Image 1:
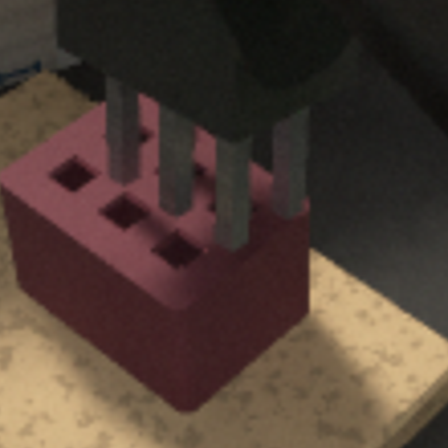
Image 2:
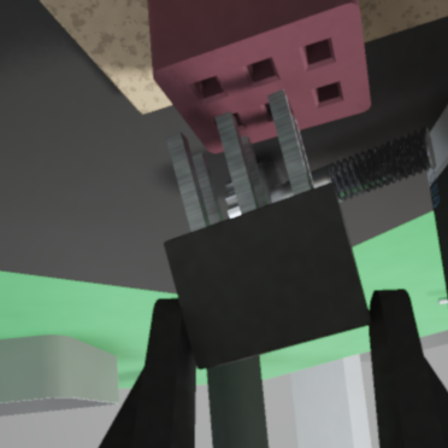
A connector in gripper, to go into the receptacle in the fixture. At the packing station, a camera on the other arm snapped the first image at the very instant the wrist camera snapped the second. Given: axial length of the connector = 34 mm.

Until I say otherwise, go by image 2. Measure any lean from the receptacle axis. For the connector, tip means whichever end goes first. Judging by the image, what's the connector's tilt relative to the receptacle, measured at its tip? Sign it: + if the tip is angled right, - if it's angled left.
-9°

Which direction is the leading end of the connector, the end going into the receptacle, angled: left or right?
left

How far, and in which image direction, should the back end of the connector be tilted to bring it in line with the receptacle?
9° to the left

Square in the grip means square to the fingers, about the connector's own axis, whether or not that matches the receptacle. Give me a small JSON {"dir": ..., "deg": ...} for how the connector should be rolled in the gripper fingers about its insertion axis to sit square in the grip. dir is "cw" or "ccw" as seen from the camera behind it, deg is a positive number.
{"dir": "cw", "deg": 13}

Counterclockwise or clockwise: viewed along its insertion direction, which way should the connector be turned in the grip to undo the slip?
It should be turned clockwise in the grip.

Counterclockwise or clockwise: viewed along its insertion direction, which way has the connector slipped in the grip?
It has slipped counterclockwise in the grip.

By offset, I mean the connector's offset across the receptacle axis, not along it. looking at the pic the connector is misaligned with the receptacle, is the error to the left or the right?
to the left

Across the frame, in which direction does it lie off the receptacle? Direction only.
left

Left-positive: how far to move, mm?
-6.0 mm

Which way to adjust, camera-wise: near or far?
Near.

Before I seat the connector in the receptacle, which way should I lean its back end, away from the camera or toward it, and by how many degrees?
Toward the camera, by 9 degrees.

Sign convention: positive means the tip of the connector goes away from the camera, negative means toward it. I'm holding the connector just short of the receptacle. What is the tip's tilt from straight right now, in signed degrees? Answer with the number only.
-9

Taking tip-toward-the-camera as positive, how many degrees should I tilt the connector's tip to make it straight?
-9 degrees
